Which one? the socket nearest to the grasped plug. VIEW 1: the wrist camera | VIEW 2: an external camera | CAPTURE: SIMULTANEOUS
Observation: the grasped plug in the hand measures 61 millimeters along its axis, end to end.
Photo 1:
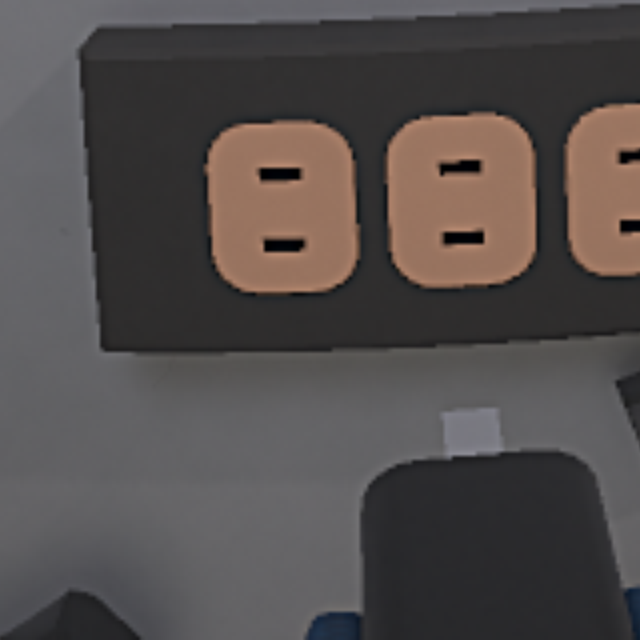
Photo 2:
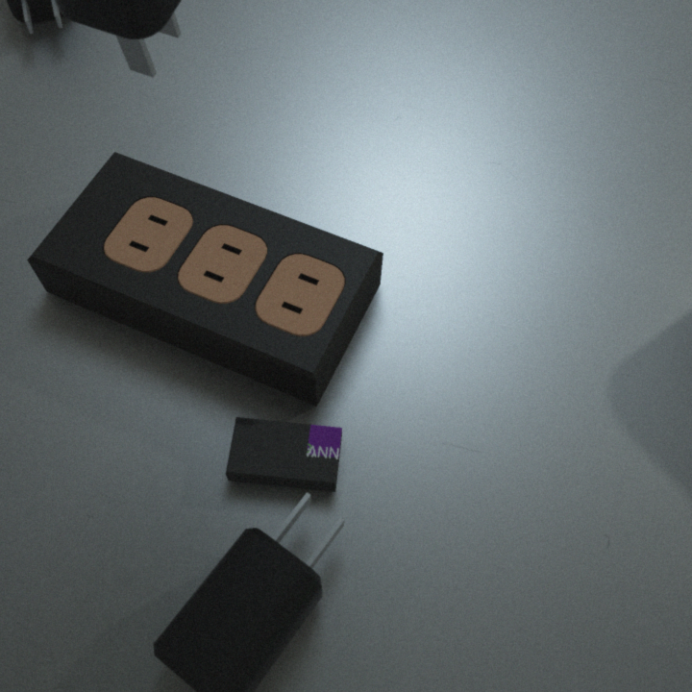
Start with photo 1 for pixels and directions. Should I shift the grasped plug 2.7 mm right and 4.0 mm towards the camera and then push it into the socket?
Not yet. Tilt the grasped plug's rear end 7.7° towards the camera, pivoting on its tip. Then make that move, and push it straight in.
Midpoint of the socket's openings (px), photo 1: (461,203)
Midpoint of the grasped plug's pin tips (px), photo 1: (472,456)
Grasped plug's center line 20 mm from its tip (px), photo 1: (483,554)
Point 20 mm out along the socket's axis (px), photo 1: (466,240)
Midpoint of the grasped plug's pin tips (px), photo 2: (156,52)
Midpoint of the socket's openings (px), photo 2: (222,262)
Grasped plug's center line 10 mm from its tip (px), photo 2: (144,20)
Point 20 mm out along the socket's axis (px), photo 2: (214,226)
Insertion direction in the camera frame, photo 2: [-0.01, 0.48, 0.88]
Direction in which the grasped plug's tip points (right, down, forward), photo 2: [0.03, 0.36, 0.93]
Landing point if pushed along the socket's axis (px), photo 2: (210,269)
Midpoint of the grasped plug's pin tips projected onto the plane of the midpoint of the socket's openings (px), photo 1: (448,226)
